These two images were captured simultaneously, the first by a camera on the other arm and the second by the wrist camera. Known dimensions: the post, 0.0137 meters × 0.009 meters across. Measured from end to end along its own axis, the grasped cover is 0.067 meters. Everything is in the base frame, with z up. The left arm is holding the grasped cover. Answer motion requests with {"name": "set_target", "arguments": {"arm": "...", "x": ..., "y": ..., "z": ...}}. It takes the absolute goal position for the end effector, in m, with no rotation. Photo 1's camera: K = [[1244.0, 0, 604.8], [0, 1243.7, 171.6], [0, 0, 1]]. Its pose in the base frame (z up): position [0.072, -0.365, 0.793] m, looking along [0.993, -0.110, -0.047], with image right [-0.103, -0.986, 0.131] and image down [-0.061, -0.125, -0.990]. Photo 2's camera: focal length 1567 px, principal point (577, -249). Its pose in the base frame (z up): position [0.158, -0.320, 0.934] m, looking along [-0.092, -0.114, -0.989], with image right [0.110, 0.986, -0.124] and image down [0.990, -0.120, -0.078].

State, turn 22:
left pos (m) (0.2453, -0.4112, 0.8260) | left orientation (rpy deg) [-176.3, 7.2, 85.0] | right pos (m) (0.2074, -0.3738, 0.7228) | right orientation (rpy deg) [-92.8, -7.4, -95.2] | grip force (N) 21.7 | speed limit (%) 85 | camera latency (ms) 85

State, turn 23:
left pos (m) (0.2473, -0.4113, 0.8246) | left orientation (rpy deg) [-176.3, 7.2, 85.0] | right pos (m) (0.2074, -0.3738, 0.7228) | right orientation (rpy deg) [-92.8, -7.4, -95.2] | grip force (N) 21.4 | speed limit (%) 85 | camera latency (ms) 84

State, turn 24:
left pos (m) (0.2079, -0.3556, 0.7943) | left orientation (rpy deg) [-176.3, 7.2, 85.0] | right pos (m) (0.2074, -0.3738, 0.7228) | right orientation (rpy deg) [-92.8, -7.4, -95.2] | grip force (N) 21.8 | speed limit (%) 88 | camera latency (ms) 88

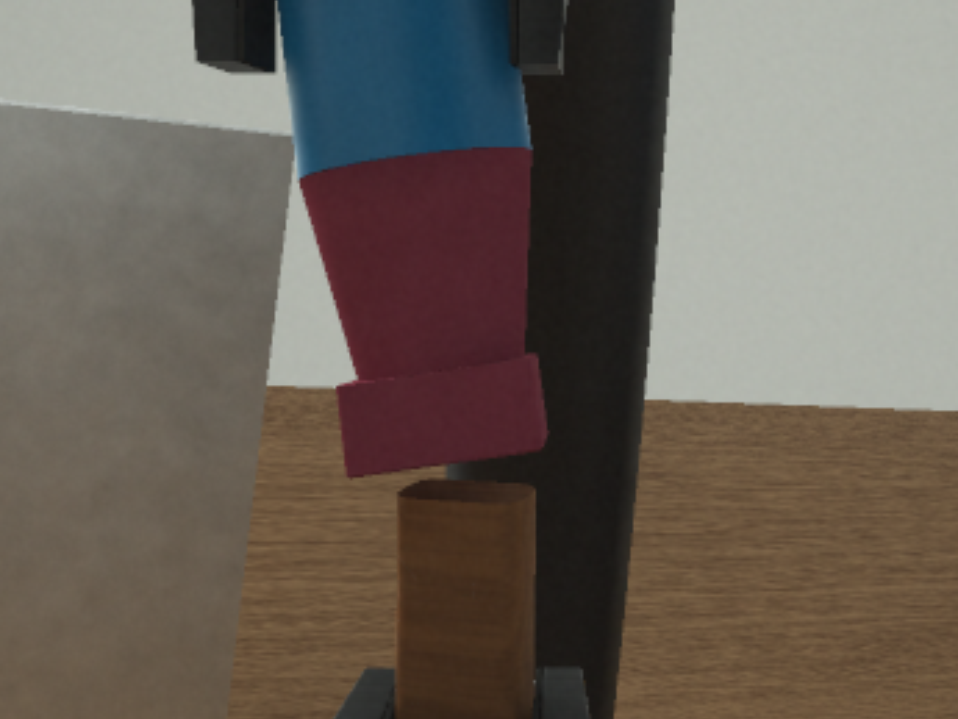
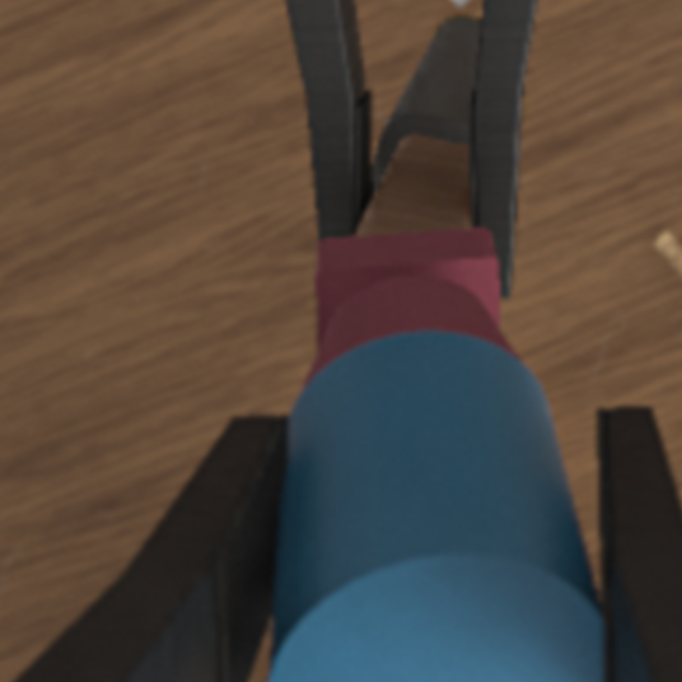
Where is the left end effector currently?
(0.2079, -0.3556, 0.7943)
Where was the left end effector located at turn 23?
(0.2473, -0.4113, 0.8246)
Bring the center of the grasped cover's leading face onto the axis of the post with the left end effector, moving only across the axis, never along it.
{"name": "set_target", "arguments": {"arm": "left", "x": 0.2083, "y": -0.3571, "z": 0.7944}}
